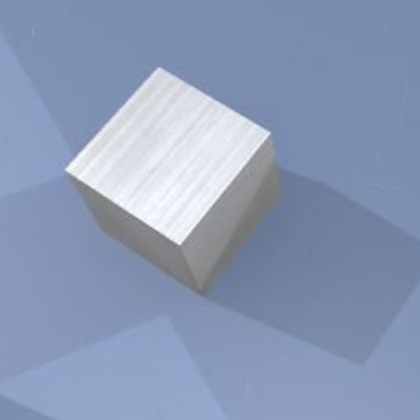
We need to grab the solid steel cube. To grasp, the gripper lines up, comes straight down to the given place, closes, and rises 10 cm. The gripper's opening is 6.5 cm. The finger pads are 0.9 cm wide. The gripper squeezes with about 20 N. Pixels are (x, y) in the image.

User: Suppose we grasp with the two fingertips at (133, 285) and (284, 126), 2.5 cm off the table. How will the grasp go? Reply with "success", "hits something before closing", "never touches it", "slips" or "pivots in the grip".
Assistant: success
